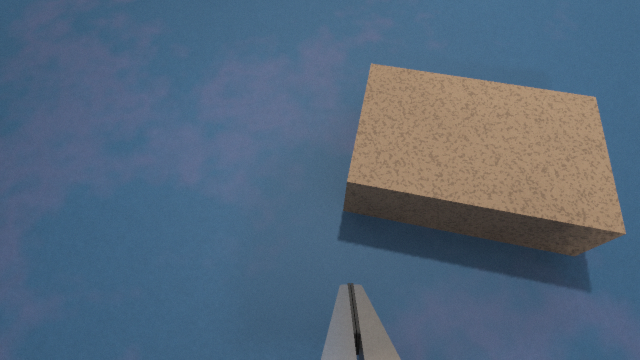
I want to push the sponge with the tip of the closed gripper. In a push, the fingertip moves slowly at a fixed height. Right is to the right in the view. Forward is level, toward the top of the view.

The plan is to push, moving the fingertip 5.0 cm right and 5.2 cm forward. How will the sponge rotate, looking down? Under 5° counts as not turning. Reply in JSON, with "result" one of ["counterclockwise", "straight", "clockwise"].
{"result": "straight"}
